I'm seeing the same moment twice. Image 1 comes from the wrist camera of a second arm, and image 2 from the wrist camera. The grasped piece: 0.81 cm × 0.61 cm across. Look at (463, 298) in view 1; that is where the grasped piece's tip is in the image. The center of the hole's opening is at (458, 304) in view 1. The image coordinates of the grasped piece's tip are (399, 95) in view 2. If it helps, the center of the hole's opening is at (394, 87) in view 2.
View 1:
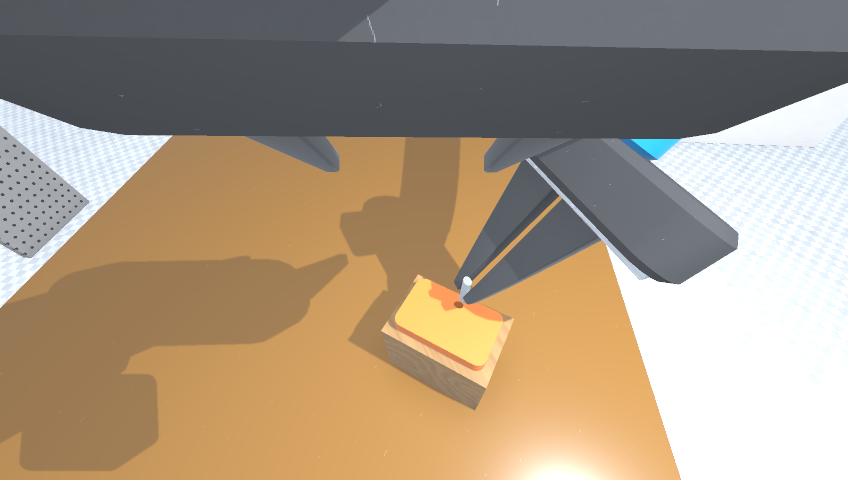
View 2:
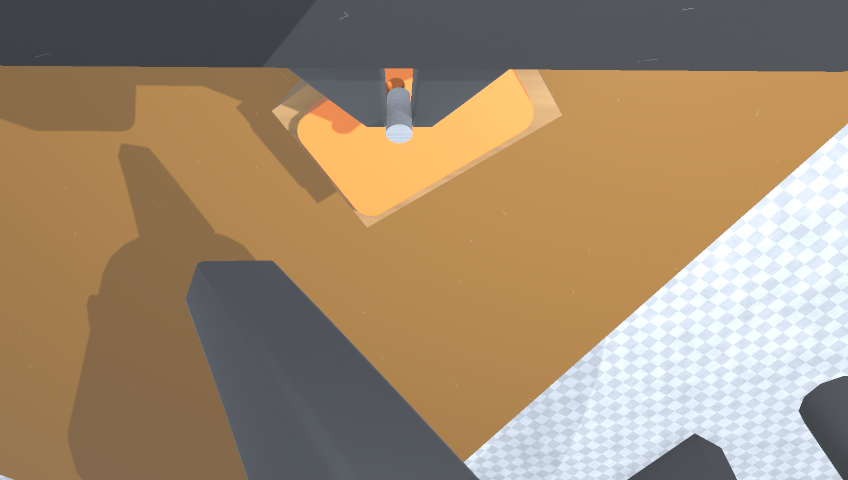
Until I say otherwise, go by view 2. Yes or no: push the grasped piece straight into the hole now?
No. Tilt the grasped piece's rear end 6 degrees left, pivoting on its leading end. Turn it 35 degrees counterclockwise, as seen from its rear end. Move the grasped piece 3 mm left and 3 mm to the far side. Then push it straight in.
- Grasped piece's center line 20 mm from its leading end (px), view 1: (465, 289)
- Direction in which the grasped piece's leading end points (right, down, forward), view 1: [0.00, 0.54, 0.84]
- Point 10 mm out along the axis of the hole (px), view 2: (391, 95)
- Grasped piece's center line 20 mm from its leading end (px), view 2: (399, 115)
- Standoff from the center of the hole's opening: 15 mm
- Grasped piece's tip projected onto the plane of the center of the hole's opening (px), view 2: (402, 83)
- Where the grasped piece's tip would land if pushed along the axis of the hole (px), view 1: (462, 306)
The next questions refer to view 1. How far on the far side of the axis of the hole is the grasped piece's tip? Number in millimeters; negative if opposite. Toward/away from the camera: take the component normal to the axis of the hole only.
-2
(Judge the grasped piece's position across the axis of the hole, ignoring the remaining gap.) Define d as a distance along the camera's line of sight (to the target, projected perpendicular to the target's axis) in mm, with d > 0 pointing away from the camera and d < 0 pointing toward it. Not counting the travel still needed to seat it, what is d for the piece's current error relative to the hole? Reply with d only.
-2
